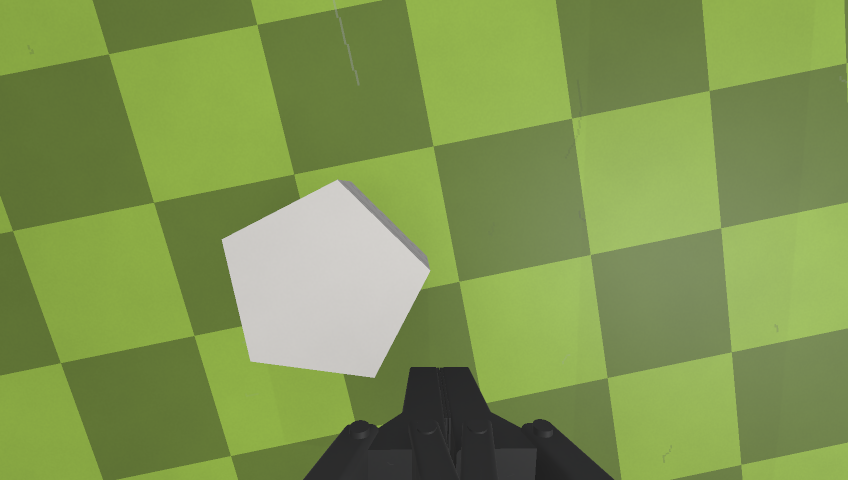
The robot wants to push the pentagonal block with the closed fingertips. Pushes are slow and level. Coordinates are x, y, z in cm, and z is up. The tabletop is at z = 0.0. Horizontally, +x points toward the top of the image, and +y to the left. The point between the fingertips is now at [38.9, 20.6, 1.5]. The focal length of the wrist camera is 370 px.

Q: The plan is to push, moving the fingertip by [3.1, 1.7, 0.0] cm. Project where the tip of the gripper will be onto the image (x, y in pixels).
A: [384, 305]

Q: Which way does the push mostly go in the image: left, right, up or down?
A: up

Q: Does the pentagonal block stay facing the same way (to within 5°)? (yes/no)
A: no
